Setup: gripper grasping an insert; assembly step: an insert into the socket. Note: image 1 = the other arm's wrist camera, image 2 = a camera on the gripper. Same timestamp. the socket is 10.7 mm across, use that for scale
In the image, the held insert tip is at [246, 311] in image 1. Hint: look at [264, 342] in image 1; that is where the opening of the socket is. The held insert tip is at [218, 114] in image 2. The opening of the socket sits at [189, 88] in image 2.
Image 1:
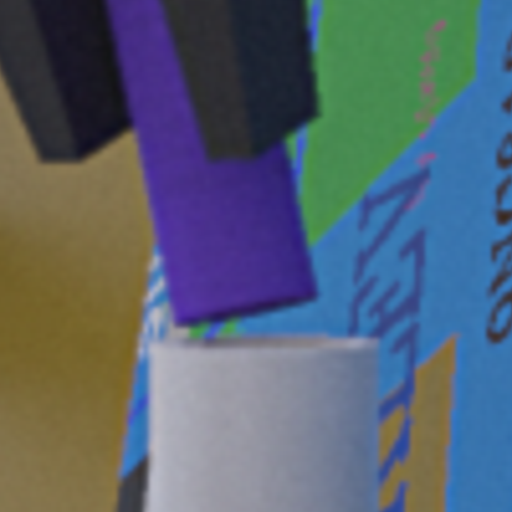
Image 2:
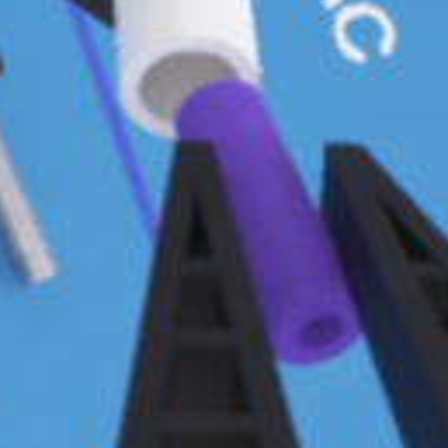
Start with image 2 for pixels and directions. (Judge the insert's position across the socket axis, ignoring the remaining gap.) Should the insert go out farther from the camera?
No

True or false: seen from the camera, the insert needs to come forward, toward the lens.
True

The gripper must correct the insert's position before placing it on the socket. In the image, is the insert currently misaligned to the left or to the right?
To the right

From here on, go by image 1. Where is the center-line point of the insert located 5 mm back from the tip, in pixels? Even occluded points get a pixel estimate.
[231, 236]

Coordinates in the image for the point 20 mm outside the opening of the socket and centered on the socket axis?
[263, 27]

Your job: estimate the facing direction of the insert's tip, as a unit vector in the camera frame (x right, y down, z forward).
[0.18, 0.98, -0.10]

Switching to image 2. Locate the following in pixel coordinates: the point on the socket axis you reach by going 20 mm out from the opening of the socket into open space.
[203, 234]

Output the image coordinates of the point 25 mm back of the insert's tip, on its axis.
[302, 295]

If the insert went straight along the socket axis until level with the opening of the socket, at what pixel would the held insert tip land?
[216, 102]

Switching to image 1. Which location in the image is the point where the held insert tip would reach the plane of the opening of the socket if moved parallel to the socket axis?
[246, 339]
